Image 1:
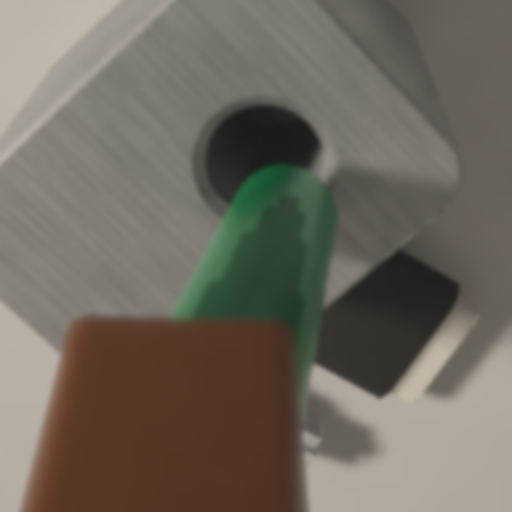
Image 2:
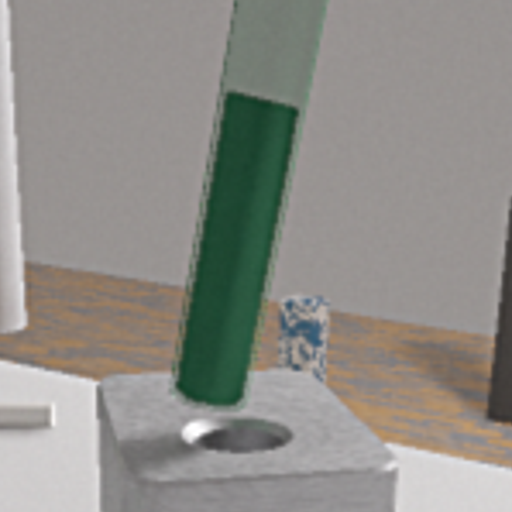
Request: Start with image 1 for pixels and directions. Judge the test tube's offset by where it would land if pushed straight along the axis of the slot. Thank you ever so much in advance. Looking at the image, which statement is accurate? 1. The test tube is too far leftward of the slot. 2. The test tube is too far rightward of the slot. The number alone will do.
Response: 2
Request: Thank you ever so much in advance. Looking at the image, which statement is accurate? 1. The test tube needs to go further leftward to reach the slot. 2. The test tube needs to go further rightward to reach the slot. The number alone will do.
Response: 1
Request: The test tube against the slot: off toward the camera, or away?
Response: away
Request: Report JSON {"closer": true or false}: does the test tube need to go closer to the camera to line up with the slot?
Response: {"closer": true}
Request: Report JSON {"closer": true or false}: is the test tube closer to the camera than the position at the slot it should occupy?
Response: {"closer": false}
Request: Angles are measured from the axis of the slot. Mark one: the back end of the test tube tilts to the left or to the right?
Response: left
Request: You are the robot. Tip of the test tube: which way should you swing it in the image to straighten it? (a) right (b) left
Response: b
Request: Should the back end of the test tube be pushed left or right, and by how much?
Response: Right, 5°
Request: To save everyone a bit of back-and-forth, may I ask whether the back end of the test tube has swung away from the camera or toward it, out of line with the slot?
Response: Toward
